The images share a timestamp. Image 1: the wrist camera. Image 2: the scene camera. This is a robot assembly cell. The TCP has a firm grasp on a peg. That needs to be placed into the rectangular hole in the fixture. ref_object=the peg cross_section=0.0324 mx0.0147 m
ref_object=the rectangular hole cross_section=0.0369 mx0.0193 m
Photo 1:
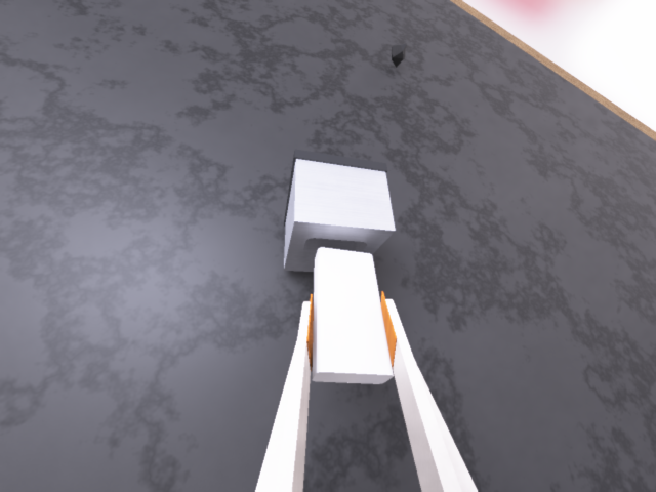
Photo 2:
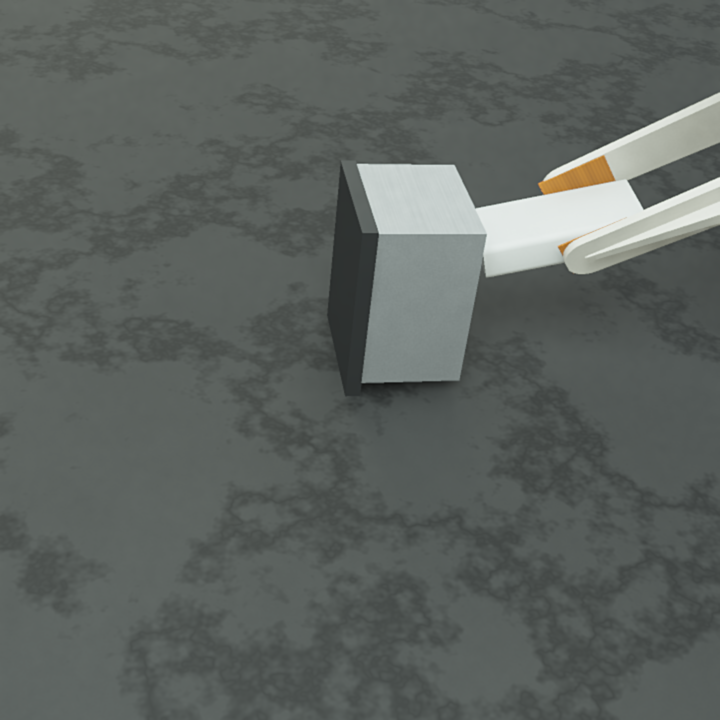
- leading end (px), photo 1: (343, 258)
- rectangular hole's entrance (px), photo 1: (334, 247)
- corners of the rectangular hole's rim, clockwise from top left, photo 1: (307, 237), (369, 242), (358, 255), (302, 251)
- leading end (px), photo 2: (478, 243)
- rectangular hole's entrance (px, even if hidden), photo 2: (460, 252)
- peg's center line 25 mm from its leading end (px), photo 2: (538, 231)
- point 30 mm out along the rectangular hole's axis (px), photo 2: (531, 252)
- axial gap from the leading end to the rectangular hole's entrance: 8.1 mm
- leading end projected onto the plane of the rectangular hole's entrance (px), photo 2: (458, 243)
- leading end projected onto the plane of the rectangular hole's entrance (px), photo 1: (342, 246)
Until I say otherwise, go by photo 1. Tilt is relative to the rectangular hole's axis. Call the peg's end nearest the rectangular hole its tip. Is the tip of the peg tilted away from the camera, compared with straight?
Yes
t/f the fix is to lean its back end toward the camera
false
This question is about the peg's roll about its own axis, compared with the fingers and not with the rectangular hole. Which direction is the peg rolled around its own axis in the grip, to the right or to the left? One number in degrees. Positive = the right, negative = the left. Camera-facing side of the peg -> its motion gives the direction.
+15
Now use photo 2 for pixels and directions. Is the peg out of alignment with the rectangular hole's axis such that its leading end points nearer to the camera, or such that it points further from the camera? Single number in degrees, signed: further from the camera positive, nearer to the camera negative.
+12
